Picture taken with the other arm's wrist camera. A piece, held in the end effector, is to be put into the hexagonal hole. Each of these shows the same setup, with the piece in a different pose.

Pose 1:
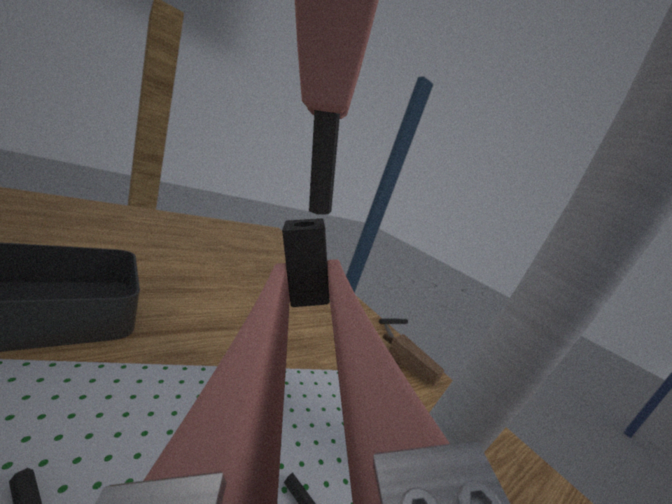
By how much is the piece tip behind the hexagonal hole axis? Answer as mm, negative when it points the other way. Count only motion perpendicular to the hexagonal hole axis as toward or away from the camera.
-4.5

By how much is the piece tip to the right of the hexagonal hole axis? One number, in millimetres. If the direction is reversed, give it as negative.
7.7
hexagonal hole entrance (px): (304, 224)
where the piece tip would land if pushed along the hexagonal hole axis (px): (321, 225)

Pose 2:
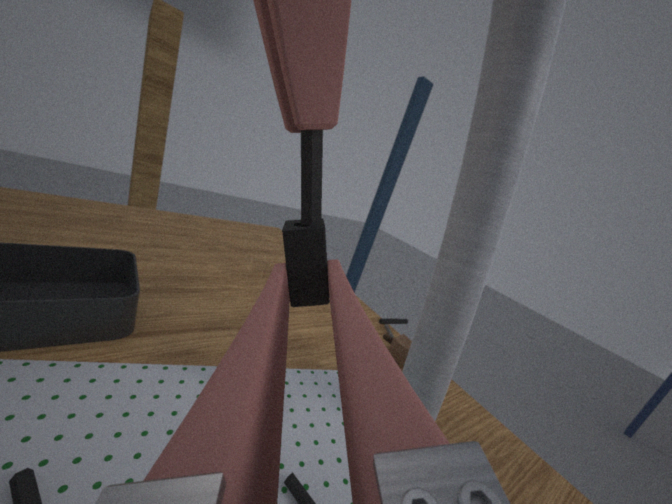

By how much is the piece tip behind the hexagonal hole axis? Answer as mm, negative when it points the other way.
-2.1

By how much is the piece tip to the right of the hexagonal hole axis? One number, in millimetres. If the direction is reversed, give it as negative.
3.2
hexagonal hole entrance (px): (304, 224)
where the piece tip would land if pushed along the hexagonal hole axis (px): (311, 224)

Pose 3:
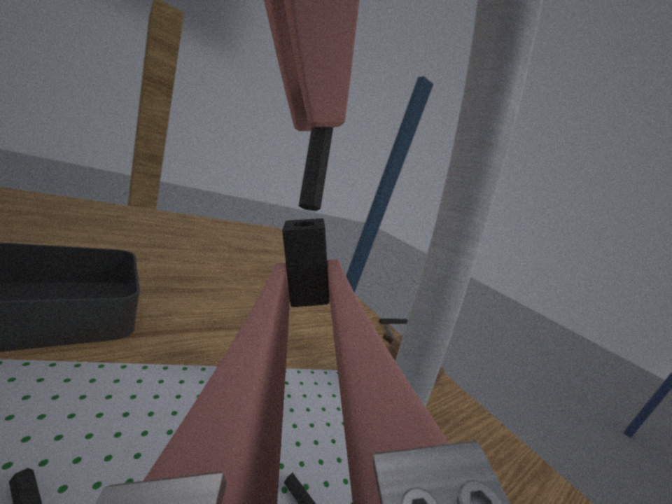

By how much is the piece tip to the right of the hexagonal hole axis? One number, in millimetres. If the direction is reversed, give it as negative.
3.0
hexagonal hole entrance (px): (304, 224)
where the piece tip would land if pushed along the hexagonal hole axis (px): (310, 223)

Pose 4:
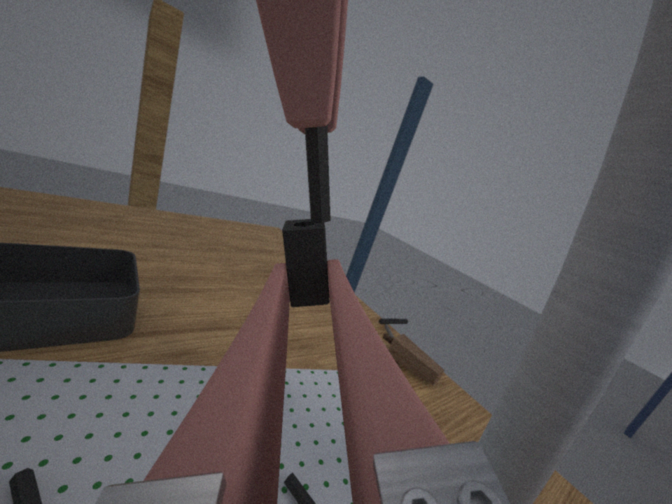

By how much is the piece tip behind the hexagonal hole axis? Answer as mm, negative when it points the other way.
3.4

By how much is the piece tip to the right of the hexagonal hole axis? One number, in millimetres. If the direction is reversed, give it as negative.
7.8
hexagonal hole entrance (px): (304, 224)
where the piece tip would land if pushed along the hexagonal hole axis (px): (320, 221)

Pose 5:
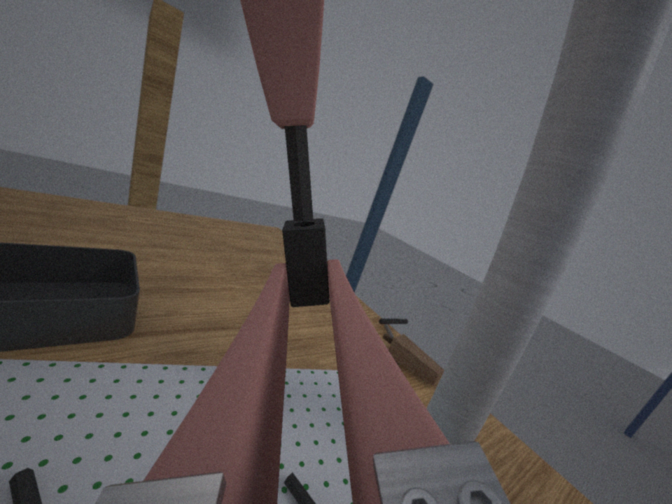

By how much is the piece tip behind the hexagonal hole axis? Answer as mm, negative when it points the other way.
0.1

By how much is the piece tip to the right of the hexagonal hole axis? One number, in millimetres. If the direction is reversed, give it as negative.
-0.1
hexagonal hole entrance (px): (304, 224)
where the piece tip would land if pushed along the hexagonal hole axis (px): (304, 224)

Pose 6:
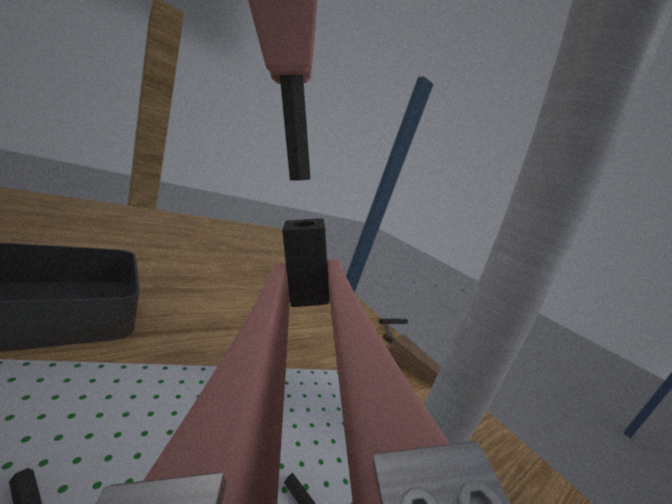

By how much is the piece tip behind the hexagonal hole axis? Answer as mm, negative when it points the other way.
0.0

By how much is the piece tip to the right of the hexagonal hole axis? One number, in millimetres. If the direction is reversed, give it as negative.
0.0
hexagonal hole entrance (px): (304, 224)
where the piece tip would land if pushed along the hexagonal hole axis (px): (304, 224)

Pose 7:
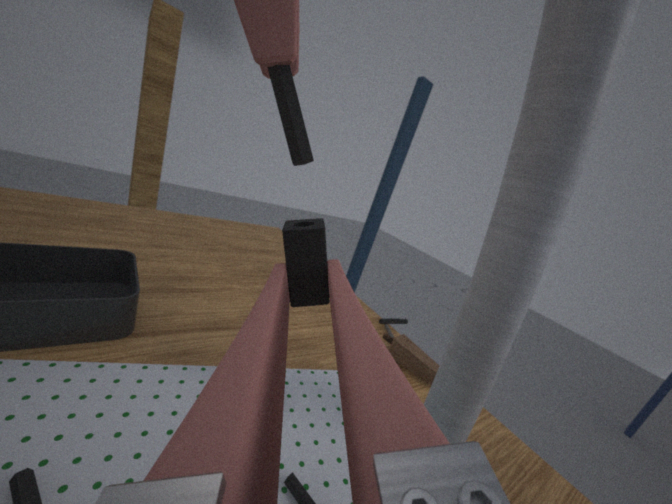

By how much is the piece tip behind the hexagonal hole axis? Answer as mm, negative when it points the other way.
-0.8

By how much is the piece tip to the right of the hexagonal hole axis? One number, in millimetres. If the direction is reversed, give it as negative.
1.9
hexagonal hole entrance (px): (304, 224)
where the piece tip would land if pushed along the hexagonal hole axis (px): (308, 224)

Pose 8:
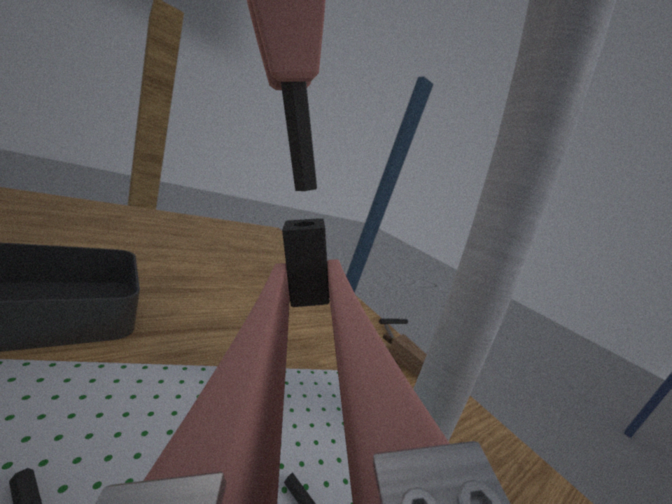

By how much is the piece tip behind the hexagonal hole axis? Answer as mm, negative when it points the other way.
-5.4

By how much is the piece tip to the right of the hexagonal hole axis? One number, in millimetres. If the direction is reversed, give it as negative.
2.3
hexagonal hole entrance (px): (304, 224)
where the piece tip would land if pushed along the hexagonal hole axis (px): (309, 226)
